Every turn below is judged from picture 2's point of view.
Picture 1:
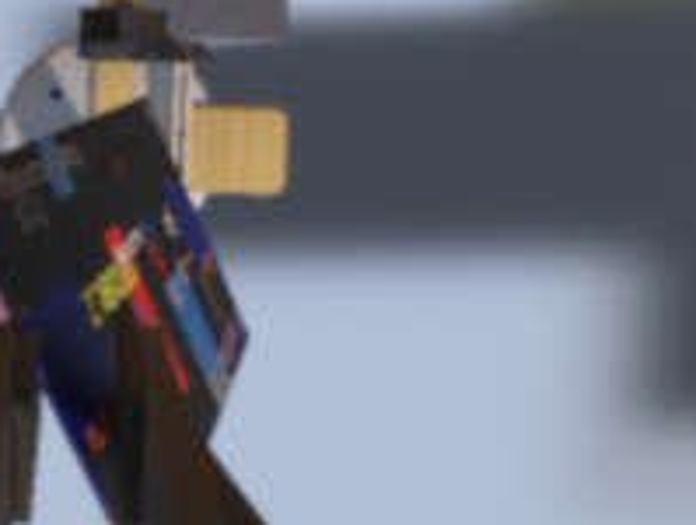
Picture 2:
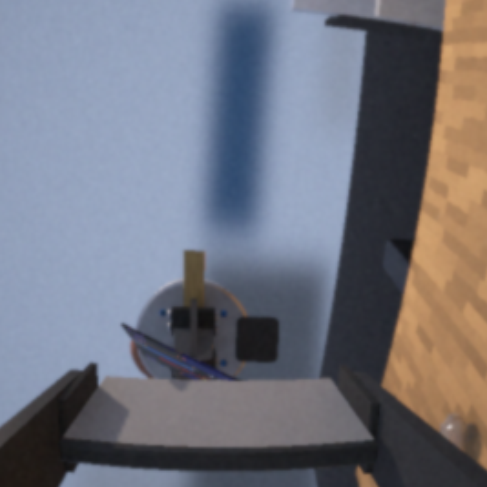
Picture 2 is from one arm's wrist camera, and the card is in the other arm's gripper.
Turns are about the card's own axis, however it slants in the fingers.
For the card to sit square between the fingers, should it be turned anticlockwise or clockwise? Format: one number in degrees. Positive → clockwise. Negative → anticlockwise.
-26
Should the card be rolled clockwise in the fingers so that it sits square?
No
